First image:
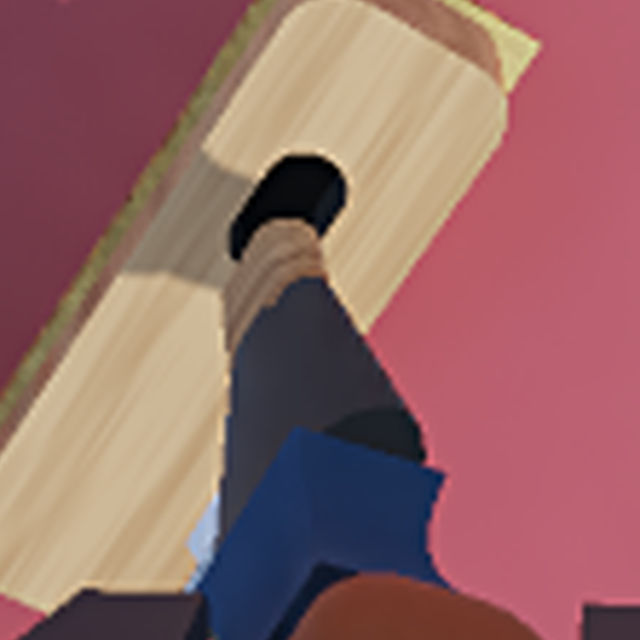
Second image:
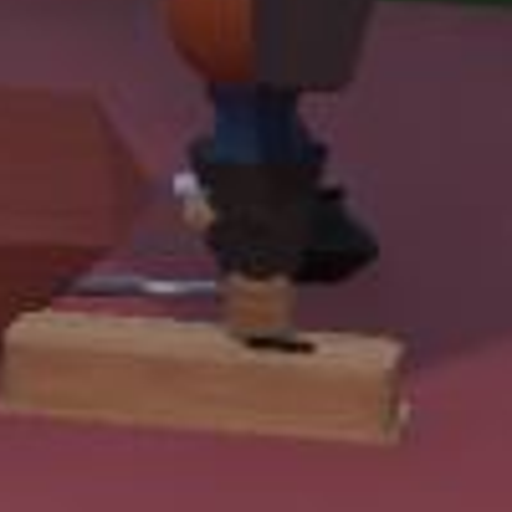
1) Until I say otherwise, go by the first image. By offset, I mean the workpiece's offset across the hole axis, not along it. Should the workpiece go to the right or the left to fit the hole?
It should go to the right.

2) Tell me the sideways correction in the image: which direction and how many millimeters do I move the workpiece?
Right, 0.7 mm

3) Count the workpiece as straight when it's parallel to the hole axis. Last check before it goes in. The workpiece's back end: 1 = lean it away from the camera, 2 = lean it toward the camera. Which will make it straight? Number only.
2

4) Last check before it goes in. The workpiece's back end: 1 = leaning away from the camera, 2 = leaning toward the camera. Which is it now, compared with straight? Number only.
1

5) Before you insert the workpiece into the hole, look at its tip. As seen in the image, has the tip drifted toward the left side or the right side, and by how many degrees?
The left side, 10 degrees

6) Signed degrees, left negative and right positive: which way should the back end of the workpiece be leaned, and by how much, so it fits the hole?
-10°

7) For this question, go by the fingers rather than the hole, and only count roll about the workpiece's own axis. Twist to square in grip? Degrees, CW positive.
-30°

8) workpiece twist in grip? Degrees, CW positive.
+30°

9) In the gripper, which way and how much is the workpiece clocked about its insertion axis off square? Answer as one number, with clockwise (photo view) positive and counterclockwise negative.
30°

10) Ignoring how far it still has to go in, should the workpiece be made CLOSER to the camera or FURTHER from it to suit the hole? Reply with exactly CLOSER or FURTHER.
CLOSER

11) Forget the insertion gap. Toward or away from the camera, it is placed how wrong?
Too far away from the camera

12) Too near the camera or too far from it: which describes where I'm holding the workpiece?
Too far from it.
